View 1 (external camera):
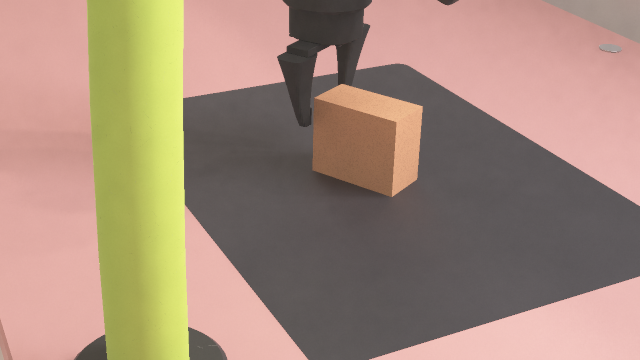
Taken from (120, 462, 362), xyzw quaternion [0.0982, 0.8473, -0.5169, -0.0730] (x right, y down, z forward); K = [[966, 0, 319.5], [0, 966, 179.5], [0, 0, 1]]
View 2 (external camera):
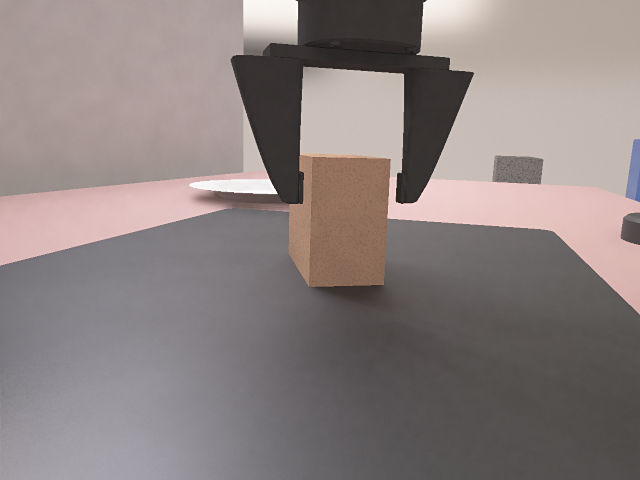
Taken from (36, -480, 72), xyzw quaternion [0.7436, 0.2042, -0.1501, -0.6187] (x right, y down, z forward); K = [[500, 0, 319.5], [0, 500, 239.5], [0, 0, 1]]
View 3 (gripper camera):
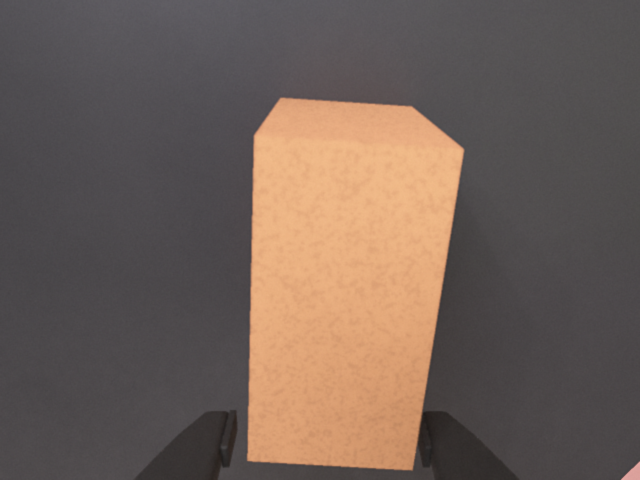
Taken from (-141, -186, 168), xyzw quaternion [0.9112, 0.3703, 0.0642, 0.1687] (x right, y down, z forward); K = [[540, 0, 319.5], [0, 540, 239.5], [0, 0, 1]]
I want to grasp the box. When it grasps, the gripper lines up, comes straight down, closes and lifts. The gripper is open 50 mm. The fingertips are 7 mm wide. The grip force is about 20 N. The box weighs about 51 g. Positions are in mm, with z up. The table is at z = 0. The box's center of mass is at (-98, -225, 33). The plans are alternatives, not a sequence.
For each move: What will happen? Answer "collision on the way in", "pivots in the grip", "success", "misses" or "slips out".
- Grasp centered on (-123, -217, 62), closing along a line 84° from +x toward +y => collision on the way in
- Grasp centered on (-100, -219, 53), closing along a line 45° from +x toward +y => success
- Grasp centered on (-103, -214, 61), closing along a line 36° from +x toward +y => success
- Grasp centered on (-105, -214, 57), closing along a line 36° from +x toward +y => success
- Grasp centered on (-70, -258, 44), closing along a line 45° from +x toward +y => slips out
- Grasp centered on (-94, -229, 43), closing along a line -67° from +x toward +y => collision on the way in
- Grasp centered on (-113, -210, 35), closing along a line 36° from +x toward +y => success
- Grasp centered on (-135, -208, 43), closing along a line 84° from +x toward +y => slips out
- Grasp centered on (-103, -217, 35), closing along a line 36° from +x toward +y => success
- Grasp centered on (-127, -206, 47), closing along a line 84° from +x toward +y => slips out
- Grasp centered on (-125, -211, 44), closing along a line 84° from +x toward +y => slips out
